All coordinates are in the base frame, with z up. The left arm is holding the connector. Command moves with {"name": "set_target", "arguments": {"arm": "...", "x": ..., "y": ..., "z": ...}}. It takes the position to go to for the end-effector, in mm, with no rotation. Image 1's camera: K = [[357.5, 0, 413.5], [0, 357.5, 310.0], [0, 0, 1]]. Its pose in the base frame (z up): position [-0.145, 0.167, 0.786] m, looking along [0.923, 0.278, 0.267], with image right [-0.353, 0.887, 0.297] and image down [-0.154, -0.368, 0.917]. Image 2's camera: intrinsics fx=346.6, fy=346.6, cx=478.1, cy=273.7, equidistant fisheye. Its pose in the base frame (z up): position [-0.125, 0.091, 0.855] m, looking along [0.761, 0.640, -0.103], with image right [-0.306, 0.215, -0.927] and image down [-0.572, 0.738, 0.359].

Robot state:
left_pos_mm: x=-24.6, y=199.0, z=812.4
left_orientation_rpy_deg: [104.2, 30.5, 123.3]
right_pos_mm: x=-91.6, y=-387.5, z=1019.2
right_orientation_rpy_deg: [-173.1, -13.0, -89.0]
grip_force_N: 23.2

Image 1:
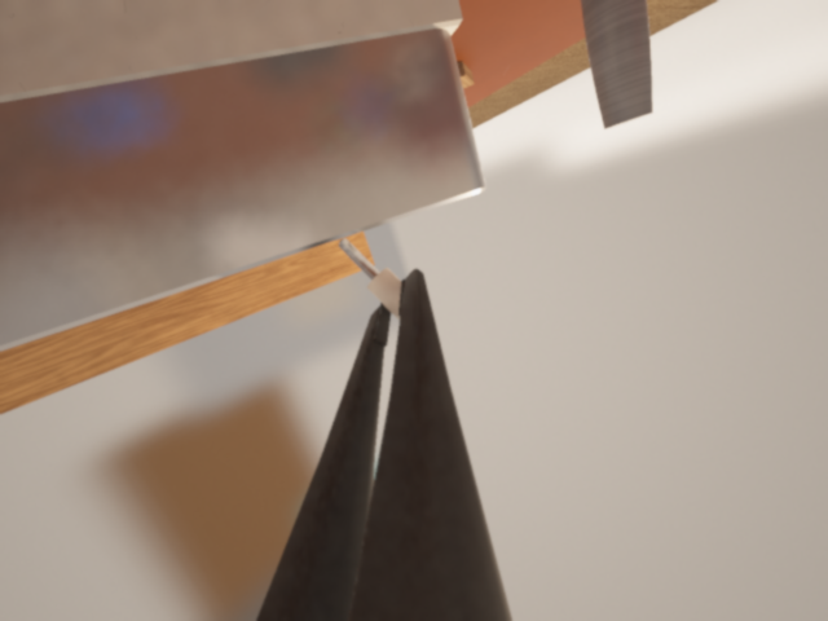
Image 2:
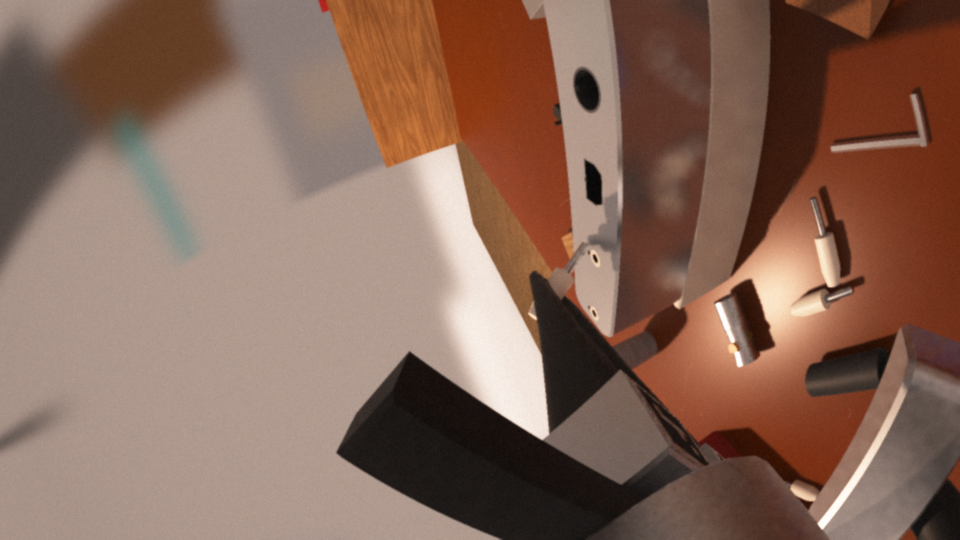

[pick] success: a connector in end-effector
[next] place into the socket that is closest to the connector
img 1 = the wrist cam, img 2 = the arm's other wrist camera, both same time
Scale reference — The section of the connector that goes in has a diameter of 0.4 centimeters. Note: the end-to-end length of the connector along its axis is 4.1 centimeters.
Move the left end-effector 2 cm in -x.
{"name": "set_target", "arguments": {"arm": "left", "x": -44.6, "y": 199.0, "z": 812.4}}
